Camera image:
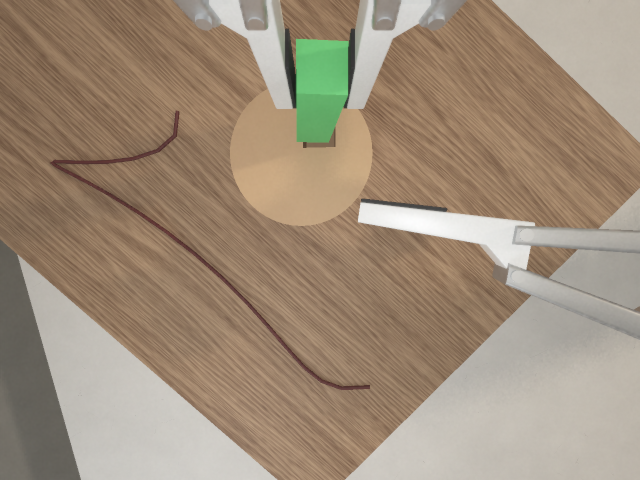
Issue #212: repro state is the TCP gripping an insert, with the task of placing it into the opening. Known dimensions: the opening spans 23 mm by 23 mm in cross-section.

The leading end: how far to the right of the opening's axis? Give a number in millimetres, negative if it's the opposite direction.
-4

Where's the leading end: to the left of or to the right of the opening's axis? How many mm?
4 mm left

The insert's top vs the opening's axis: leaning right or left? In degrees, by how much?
6.3° right

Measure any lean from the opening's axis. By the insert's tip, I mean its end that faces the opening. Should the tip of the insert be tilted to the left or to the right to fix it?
The tip should be tilted to the right.

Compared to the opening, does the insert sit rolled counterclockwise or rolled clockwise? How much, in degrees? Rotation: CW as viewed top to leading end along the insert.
0.9° clockwise
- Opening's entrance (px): (319, 130)
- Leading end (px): (312, 125)
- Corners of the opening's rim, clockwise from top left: (302, 114), (335, 113), (335, 146), (303, 147)
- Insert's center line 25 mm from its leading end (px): (314, 112)
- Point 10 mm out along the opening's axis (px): (318, 126)
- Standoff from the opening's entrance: 7 mm
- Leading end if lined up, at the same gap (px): (318, 127)
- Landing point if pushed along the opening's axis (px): (313, 129)
